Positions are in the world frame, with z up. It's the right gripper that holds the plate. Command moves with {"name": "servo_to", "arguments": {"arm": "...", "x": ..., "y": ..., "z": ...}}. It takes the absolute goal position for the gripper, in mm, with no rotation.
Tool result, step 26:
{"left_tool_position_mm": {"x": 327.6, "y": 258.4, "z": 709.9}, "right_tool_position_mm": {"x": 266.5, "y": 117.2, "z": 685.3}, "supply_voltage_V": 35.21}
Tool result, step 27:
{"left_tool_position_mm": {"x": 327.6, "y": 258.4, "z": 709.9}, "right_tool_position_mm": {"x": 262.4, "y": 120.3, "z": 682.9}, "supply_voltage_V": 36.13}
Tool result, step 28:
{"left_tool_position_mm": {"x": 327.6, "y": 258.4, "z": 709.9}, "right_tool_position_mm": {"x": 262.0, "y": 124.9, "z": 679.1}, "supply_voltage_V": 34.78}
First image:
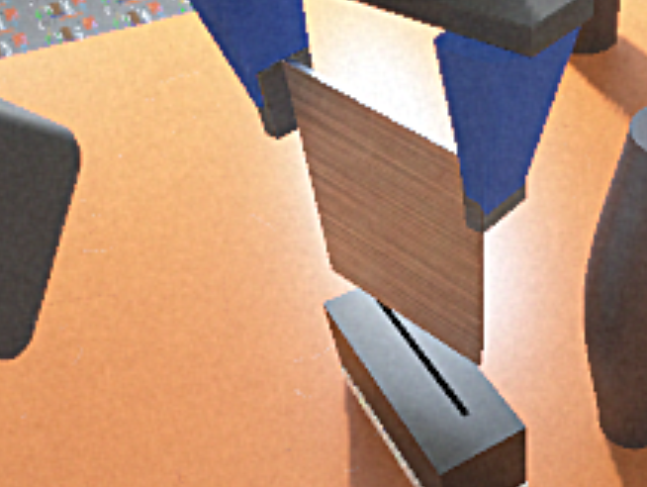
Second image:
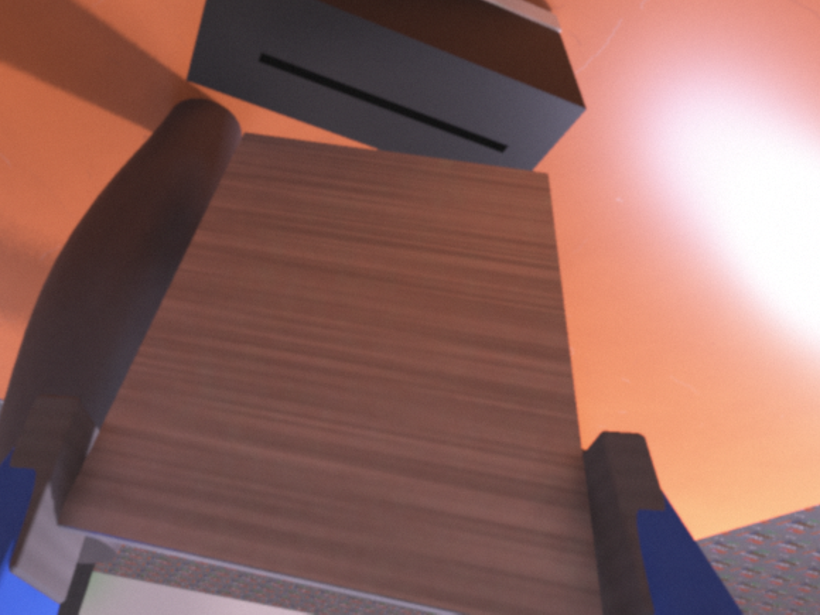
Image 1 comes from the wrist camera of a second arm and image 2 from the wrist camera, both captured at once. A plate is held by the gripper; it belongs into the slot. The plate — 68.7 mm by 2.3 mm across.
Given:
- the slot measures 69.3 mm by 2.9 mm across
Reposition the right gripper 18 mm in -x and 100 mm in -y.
{"name": "servo_to", "arguments": {"arm": "right", "x": 244.0, "y": 24.9, "z": 679.1}}
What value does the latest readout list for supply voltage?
34.78 V
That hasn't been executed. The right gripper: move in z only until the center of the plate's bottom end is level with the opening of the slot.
{"name": "servo_to", "arguments": {"arm": "right", "x": 262.0, "y": 124.9, "z": 656.3}}
